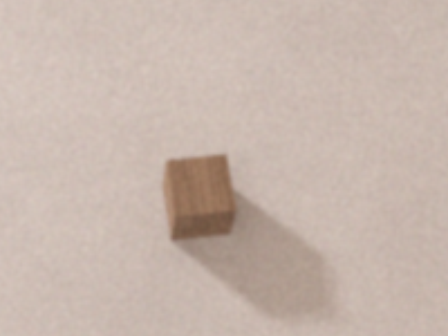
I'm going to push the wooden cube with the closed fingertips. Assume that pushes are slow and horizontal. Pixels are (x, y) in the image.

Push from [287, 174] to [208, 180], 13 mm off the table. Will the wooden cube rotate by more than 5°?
Yes.
